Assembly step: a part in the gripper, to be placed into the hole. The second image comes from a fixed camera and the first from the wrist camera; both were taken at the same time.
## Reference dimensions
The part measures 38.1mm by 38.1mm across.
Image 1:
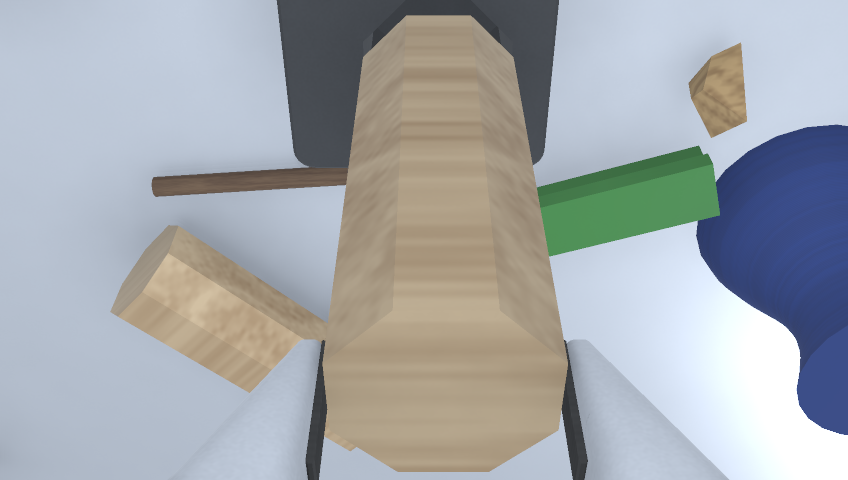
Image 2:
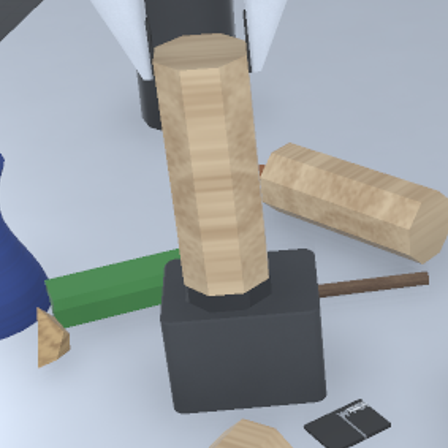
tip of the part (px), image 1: [438, 85]
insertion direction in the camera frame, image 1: [0.00, -0.61, 0.79]
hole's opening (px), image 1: [437, 70]
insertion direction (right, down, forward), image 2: [0.04, 0.84, 0.55]
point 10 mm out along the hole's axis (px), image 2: [226, 269]
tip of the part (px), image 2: [226, 272]
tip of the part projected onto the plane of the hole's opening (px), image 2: [228, 288]
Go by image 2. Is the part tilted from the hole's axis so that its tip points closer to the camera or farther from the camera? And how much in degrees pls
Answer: 0°
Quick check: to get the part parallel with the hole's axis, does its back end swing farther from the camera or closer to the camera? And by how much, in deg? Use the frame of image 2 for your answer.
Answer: 0°
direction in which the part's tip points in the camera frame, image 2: [0.04, 0.84, 0.55]
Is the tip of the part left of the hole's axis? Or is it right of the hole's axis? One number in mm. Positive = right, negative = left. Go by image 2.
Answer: 0.0
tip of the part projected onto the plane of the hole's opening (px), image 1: [437, 70]
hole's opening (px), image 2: [228, 288]
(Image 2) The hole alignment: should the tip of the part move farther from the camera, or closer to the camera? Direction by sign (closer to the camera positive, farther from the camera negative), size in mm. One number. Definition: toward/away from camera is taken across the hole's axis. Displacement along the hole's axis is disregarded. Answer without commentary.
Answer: 0.0
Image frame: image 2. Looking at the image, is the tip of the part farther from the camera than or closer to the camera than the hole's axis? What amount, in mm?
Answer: 0.0 mm
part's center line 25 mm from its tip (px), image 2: [221, 224]
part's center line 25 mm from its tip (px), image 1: [439, 134]
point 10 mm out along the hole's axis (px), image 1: [438, 88]
